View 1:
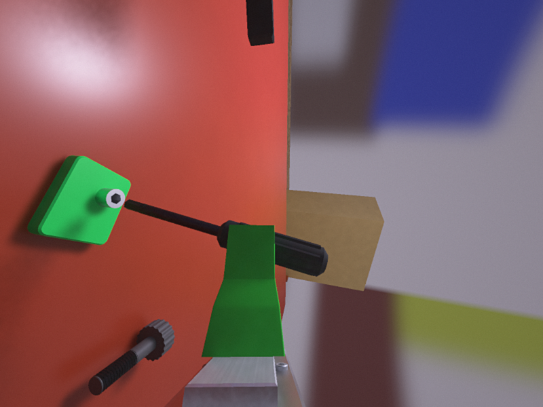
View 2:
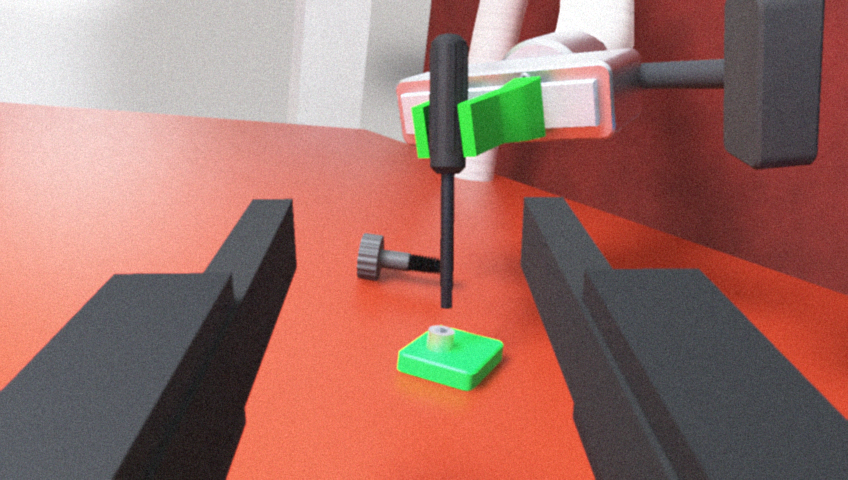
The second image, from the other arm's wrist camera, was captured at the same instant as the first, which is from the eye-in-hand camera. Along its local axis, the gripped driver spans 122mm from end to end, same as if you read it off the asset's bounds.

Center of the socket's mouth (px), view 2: (441, 330)
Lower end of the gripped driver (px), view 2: (446, 308)
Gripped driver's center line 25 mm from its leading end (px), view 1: (164, 215)
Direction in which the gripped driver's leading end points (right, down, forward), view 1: [-0.96, -0.27, 0.10]
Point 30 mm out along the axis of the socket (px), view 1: (156, 203)
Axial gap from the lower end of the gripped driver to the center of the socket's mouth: 10 mm
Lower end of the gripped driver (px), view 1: (127, 203)

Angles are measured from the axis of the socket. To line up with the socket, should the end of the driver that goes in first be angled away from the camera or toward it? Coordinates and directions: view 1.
away
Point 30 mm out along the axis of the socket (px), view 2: (449, 267)
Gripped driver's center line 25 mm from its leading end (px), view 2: (447, 253)

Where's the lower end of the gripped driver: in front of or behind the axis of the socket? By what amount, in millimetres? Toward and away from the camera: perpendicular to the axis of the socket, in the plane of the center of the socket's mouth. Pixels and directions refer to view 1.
1 mm in front

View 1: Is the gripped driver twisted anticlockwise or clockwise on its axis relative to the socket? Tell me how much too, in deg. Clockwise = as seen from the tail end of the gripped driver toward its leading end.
7 degrees clockwise

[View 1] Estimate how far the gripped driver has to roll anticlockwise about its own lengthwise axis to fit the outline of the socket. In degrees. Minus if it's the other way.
7
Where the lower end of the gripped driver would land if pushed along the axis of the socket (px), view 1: (114, 202)

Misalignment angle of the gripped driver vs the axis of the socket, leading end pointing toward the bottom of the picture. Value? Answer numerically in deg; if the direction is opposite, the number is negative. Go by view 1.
-9
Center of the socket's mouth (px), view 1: (116, 198)

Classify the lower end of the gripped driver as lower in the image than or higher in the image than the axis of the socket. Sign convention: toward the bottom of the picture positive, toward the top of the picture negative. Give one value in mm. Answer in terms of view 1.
2
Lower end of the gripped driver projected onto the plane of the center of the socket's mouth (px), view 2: (443, 328)
